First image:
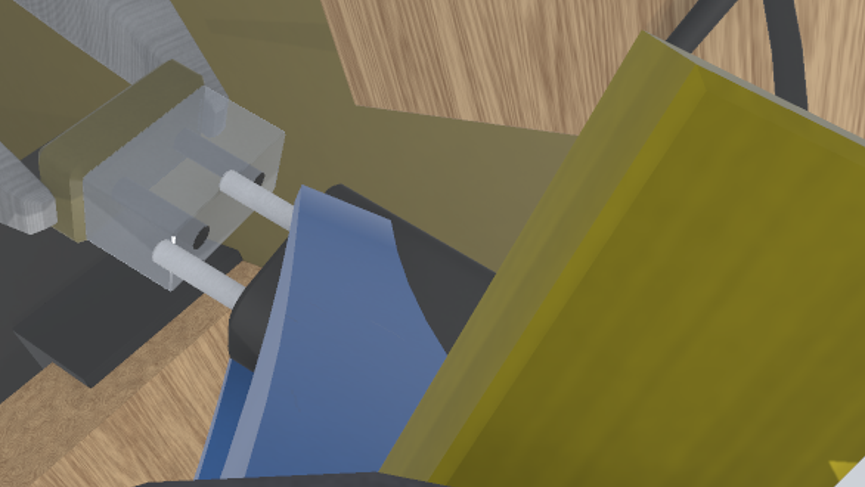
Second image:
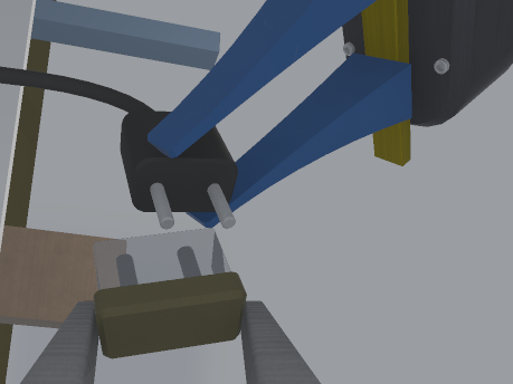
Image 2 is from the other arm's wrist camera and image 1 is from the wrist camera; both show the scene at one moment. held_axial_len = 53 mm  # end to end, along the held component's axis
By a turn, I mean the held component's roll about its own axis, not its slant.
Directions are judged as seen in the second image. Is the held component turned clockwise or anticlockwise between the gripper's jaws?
clockwise
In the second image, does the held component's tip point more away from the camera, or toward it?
toward
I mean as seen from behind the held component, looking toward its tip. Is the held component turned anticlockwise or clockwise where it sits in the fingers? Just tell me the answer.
anticlockwise
